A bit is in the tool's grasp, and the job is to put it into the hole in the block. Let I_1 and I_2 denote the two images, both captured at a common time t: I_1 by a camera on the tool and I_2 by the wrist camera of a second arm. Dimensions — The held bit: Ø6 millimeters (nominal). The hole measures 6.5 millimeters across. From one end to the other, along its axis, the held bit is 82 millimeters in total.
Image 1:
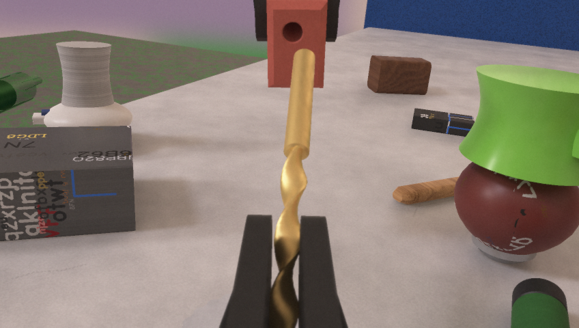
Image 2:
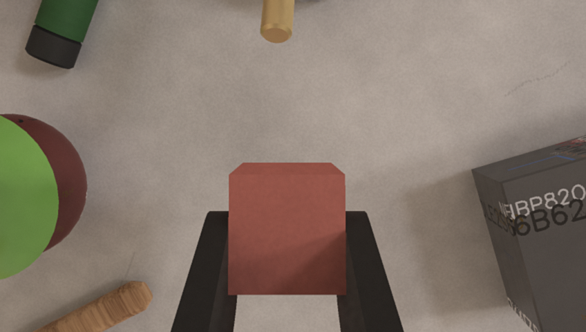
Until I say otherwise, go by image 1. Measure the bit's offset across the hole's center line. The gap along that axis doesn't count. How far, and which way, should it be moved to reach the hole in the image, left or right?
3.4 mm left
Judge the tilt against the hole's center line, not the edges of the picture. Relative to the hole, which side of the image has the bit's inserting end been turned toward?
Right
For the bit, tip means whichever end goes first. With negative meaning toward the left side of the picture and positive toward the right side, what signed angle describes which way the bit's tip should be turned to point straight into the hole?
-4.3°
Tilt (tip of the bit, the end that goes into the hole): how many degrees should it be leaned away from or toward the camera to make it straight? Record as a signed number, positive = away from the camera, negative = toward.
16.6°
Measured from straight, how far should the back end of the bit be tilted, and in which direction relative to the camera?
16.6°, toward the camera
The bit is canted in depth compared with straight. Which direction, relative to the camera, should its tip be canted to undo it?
Away from the camera
